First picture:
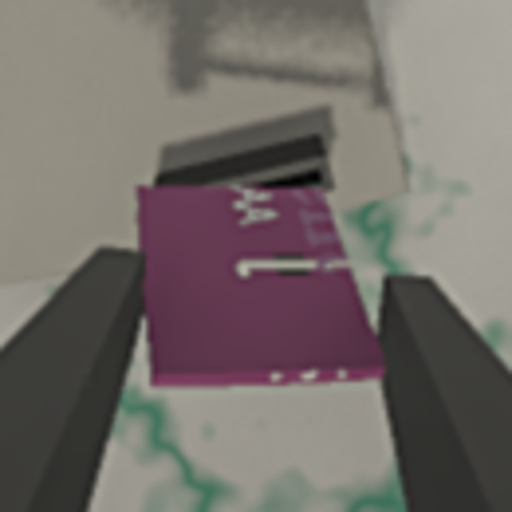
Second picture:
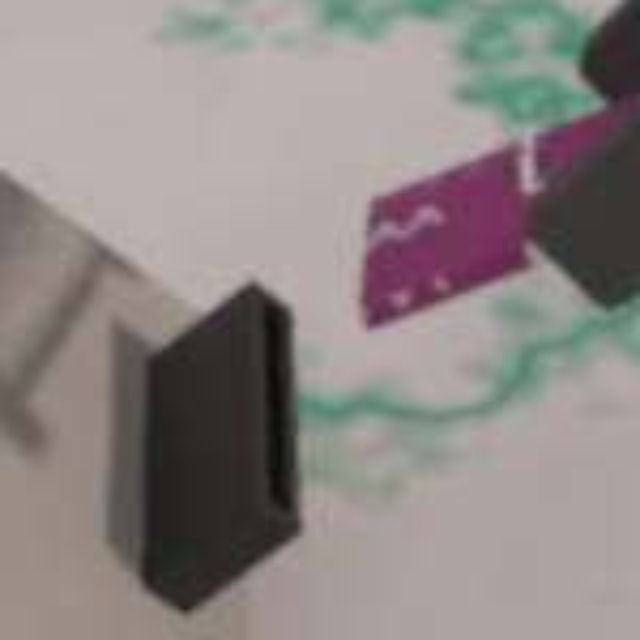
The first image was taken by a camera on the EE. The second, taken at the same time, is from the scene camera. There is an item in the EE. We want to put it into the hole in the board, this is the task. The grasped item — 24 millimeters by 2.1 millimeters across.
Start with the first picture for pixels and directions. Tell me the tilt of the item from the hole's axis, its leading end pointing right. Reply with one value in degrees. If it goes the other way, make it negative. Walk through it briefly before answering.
Leading end at (229, 193)
30 mm back along its center line: (268, 365)
If it were straight, that would be at (223, 286)
The difference has a component of 48.5 px right
At about 10.14 px/mm, that's 48.5 / 10.14 = 4.8 mm
Its tail end leans asin(4.8 / 30) = 9° that way, so its leading end points left
Answer: -9
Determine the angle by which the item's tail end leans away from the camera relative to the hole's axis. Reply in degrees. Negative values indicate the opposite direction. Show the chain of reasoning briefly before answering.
If it were straight, the item would be seen about 18° from end-on
It's seen about 38° from end-on
Its tail end leans 38 - 18 = 20° away from the camera, so its leading end points toward the camera
Answer: 20
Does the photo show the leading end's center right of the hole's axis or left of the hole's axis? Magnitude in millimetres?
Left, 1.5 mm
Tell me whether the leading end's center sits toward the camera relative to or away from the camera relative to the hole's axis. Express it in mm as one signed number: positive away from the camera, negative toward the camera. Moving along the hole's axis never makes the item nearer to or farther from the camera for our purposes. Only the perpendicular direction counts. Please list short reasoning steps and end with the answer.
The first picture: leading end at (229, 193), hole at (240, 195)
The second picture: leading end at (367, 263), hole at (275, 401)
Let g be the gap along the axis, d the offset away from the first picture's camera, and s the offset to the right in the first picture
s ≈ -1.5 mm
In the first picture it looks -0.2 mm out along the axis: 0.3 g + 0.95 d + 0.02 s = -0.2
In the second picture it looks 12.9 mm out along the axis: 0.87 g + 0.16 d + 0.46 s = 12.9
Solving: g = 16.6 mm, d = -5.4 mm
Answer: -5.4
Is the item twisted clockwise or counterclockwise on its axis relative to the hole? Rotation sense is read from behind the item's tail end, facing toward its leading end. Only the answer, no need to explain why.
Clockwise
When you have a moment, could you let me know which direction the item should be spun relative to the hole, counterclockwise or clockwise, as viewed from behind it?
Counterclockwise
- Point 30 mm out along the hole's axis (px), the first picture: (238, 273)
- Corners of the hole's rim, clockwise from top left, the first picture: (157, 206), (320, 167), (324, 183), (162, 222)
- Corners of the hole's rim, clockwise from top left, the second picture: (262, 296), (282, 311), (289, 514), (268, 500)
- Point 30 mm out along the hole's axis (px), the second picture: (529, 213)
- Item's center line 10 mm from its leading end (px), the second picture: (476, 220)
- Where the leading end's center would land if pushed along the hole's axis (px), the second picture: (229, 367)
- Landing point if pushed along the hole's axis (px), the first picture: (232, 158)
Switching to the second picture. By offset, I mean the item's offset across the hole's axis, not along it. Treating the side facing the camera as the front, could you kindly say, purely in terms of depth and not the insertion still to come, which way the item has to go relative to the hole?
Toward the back
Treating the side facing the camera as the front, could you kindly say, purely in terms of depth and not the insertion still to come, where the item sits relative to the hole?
In front of it
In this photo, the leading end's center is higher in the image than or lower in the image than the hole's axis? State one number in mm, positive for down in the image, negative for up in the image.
-4.7
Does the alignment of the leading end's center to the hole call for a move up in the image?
No
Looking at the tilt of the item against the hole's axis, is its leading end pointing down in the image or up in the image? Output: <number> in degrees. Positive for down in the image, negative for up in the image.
-15
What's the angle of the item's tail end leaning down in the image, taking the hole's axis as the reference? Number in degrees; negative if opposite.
15
